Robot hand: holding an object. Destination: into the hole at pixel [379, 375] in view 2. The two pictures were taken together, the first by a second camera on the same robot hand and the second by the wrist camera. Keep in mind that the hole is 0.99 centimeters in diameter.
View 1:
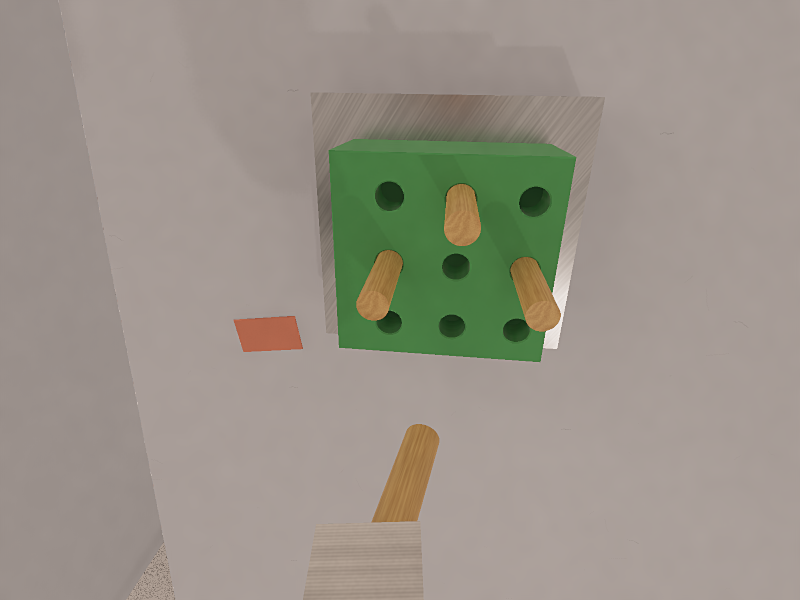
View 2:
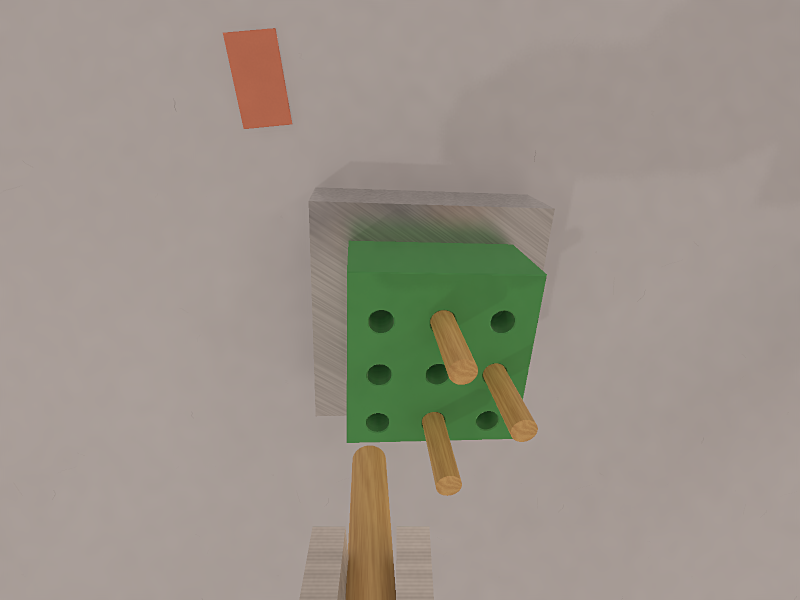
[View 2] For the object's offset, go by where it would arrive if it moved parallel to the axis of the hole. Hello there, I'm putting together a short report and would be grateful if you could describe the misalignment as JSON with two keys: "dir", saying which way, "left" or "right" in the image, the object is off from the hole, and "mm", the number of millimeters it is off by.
{"dir": "left", "mm": 5.2}
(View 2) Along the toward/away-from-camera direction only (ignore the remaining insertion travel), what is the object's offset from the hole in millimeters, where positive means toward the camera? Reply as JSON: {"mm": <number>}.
{"mm": 7.6}
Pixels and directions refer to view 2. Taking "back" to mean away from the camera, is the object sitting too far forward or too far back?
too far forward
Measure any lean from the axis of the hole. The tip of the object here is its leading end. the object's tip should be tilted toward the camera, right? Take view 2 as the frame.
yes
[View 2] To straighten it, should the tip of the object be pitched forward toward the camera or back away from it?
The tip should be pitched forward toward the camera.
